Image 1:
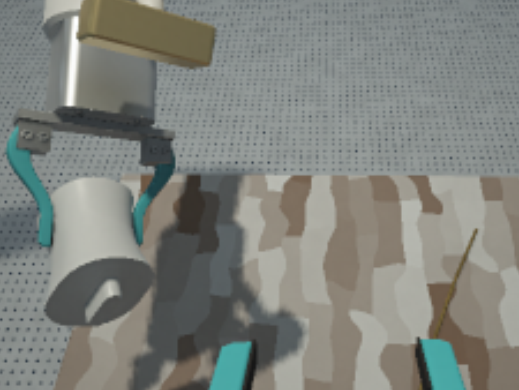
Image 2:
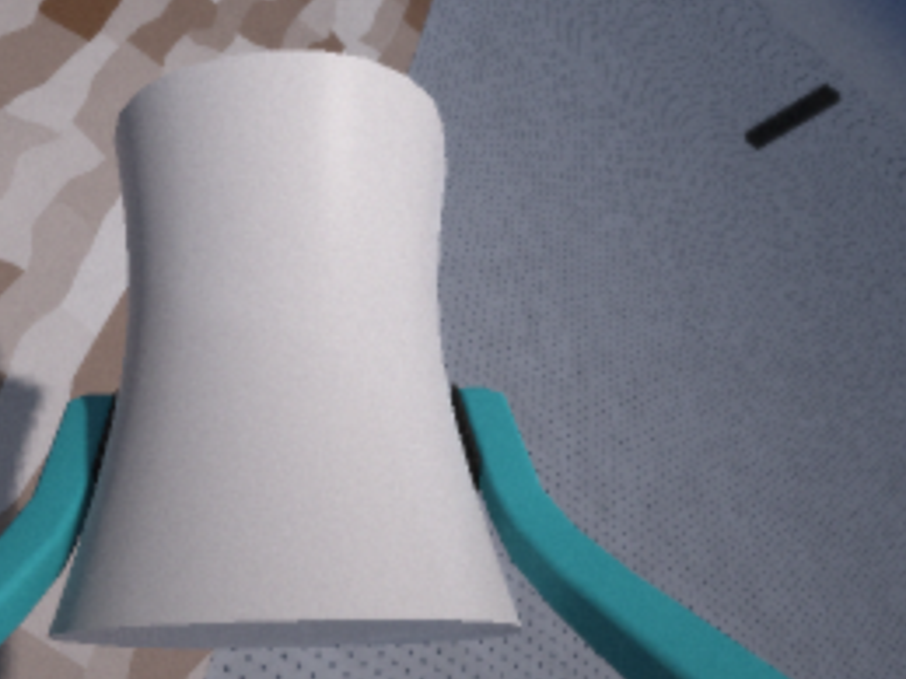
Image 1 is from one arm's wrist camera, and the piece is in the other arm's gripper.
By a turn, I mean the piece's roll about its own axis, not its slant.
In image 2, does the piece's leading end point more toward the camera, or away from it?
Away
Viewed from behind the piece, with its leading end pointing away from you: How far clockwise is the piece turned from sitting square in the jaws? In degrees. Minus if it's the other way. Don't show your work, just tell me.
-11
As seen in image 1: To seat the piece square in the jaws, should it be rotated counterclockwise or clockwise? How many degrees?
11 deg counterclockwise
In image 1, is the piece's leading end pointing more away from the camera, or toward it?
Toward
